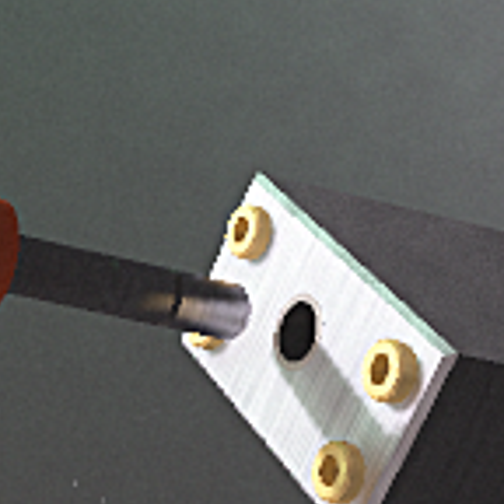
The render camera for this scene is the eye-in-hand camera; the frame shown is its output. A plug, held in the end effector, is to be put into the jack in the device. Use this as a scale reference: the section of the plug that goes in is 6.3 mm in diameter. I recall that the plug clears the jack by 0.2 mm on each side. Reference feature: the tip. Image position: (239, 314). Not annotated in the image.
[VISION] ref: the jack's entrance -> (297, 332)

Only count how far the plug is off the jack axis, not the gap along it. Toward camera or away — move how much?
4.8 mm toward the camera.
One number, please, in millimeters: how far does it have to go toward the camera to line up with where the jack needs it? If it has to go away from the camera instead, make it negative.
+4.8 mm
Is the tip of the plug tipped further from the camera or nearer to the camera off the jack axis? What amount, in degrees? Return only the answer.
0°
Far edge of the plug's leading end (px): (228, 311)
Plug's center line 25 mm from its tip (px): (33, 268)
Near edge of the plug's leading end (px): (251, 316)
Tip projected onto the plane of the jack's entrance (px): (273, 321)
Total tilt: 0°
